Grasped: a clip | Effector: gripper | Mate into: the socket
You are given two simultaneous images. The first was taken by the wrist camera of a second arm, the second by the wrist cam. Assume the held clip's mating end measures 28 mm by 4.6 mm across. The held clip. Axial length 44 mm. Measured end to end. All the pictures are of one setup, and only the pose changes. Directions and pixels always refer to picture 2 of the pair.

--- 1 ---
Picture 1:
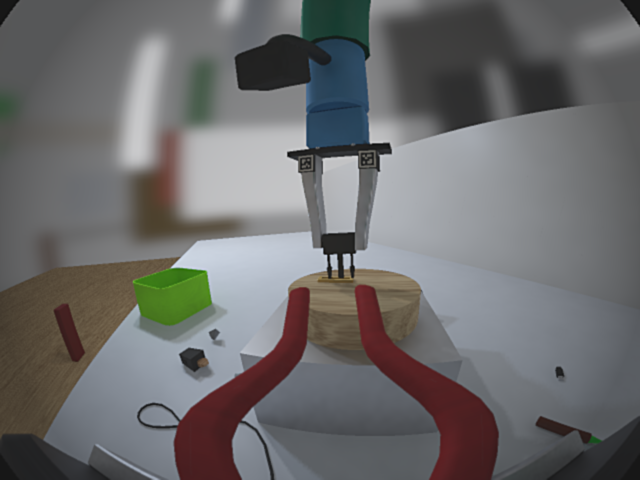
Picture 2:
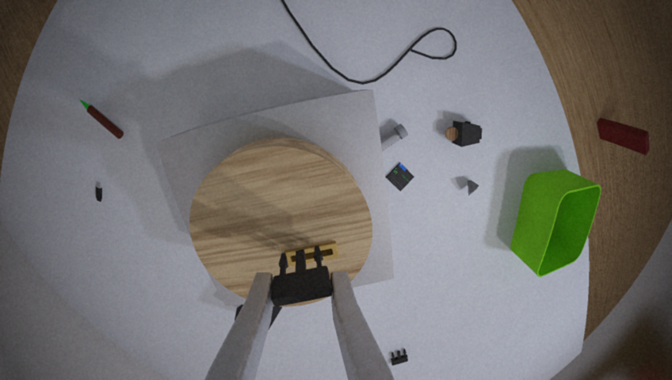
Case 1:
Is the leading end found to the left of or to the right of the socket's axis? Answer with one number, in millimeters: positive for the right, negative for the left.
-7.3

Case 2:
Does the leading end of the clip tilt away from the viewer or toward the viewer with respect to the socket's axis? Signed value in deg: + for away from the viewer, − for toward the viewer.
+2

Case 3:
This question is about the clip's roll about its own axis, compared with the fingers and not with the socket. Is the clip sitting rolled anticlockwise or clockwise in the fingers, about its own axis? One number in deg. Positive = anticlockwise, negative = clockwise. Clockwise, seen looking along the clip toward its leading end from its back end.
+12

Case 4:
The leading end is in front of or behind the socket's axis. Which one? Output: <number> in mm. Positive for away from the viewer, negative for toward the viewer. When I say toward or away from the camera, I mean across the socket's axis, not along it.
-3.9

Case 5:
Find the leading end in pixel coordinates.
[300, 252]

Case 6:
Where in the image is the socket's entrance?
[311, 255]

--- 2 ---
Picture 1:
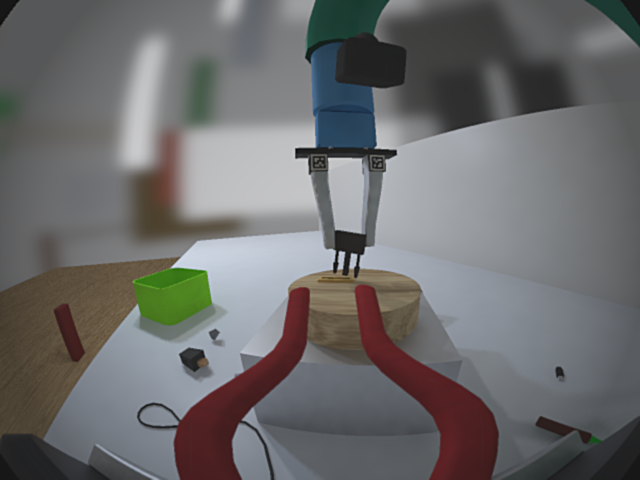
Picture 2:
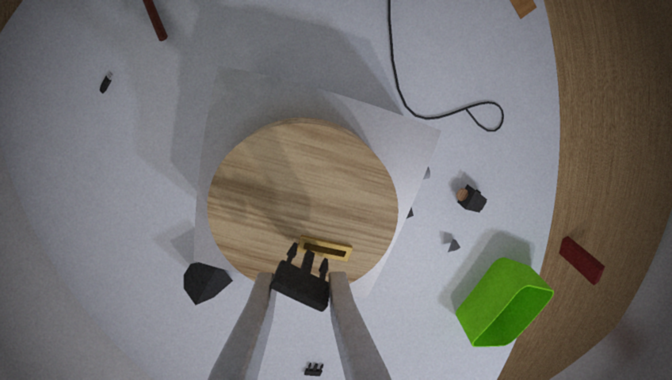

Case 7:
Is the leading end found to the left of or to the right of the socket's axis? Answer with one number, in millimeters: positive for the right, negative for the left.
-10.0

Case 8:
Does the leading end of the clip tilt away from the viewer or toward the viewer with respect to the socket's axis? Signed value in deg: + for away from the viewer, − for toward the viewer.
+4

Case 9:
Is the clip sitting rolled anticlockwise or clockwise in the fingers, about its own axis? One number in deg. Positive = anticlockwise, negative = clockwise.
-29

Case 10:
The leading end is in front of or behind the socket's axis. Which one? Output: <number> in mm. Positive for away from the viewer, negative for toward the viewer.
+0.6

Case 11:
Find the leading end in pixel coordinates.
[309, 253]

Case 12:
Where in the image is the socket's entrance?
[325, 250]

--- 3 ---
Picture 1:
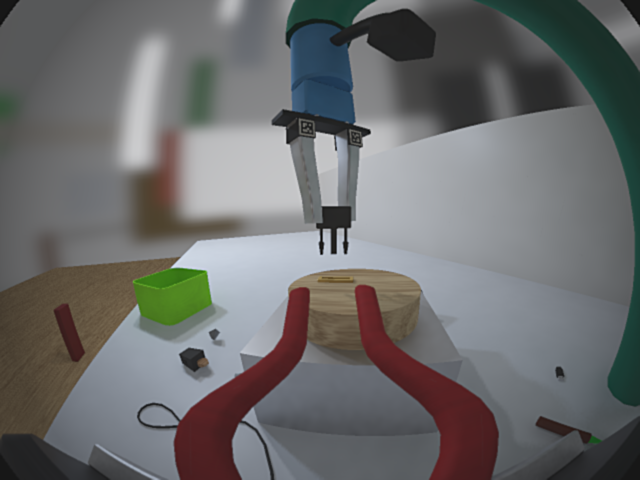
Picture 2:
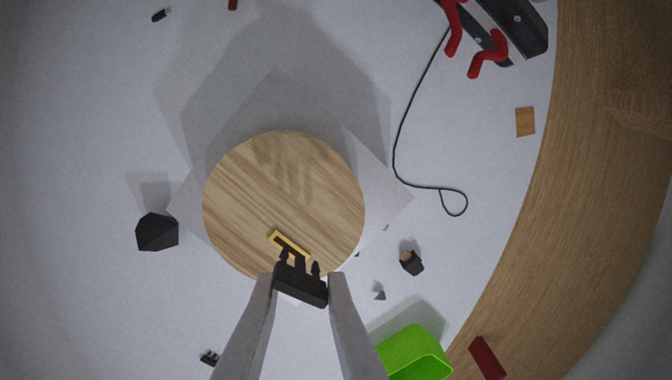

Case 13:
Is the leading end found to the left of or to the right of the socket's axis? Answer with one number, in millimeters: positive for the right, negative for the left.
+8.0

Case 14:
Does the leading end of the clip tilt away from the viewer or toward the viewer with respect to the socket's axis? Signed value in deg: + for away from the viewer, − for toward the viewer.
+5

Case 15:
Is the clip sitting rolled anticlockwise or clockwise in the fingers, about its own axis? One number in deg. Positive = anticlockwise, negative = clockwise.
-31

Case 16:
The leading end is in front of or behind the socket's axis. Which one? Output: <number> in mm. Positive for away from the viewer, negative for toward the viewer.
-11.0

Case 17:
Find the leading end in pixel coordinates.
[299, 256]

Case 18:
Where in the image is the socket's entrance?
[289, 248]

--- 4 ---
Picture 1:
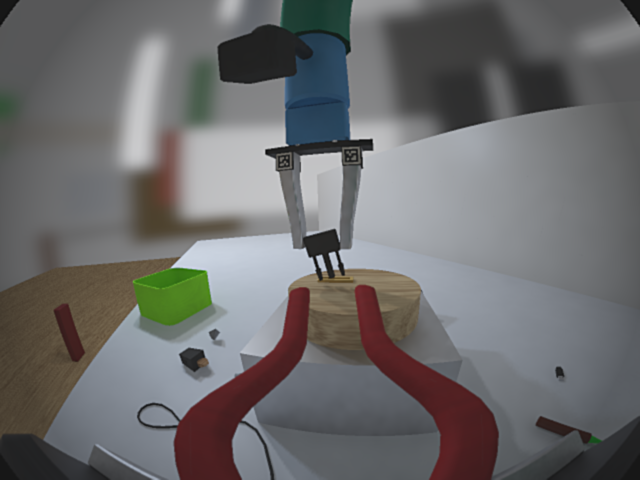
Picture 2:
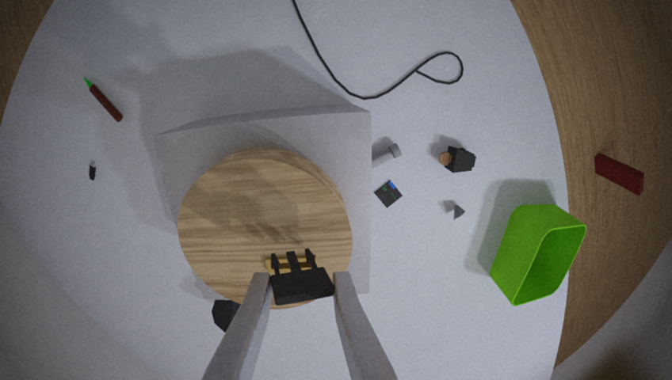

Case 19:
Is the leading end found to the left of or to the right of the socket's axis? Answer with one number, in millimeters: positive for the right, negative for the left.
-1.4

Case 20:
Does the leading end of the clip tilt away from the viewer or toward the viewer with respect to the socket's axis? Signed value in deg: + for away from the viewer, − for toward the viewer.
+6

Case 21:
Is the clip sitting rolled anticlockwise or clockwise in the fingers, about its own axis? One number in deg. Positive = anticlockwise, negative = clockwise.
0

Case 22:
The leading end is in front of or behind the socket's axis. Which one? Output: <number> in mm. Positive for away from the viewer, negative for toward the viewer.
-13.6

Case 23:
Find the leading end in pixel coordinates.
[290, 253]

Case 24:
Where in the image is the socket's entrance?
[291, 265]
